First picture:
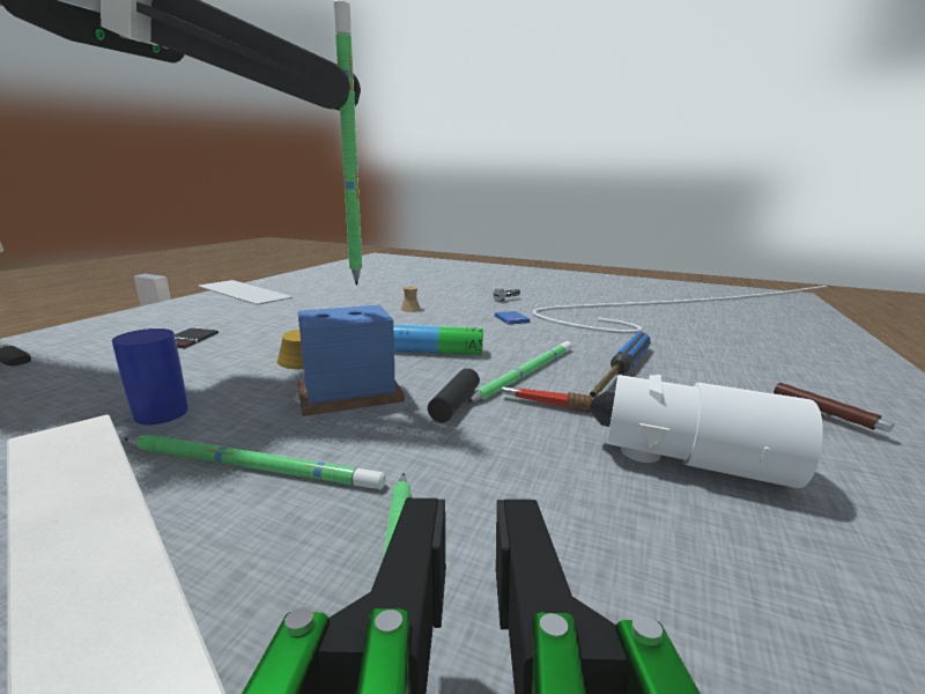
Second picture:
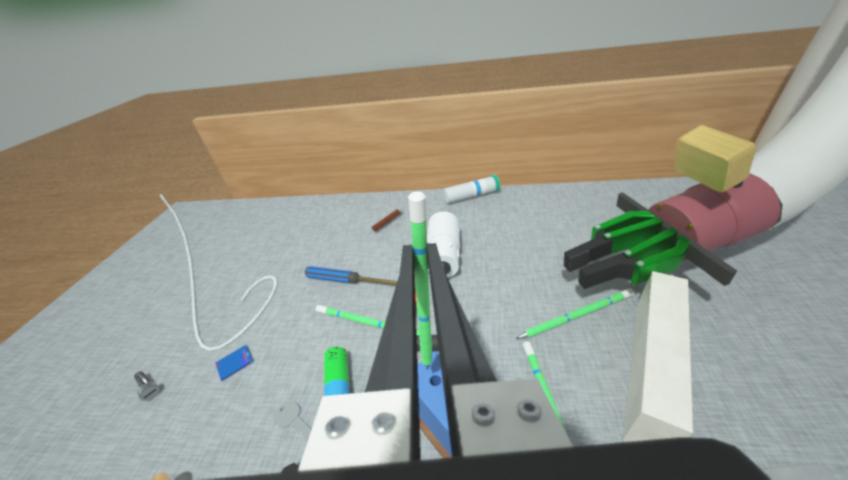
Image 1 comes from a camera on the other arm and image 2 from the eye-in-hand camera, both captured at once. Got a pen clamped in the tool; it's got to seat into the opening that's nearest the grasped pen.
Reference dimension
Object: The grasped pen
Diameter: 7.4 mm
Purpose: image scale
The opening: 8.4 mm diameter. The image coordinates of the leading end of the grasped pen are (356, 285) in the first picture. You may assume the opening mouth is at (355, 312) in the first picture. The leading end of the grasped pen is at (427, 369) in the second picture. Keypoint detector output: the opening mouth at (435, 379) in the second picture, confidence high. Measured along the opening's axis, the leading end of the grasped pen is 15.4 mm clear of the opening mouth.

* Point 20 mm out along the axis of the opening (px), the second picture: (432, 364)
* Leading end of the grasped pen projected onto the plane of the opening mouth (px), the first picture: (358, 311)

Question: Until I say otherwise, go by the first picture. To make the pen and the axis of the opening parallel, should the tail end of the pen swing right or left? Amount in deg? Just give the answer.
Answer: 0 deg

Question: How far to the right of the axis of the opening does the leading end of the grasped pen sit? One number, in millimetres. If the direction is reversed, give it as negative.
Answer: 1.6

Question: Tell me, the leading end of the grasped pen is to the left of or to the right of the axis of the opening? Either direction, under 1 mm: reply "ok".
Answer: Right
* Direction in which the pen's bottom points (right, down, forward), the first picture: [-0.04, 0.90, 0.43]

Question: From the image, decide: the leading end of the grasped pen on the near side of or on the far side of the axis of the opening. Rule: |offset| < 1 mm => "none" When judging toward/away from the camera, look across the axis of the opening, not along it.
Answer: Far side

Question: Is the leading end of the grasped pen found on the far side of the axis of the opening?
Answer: Yes
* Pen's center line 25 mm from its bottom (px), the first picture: (354, 242)
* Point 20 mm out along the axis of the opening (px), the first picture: (353, 279)
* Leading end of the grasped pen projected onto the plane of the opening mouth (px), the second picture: (429, 380)

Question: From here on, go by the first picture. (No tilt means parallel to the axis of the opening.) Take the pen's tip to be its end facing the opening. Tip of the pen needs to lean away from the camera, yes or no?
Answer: No

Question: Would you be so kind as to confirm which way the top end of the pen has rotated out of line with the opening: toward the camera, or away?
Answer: Toward
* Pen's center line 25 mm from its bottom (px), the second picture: (426, 347)
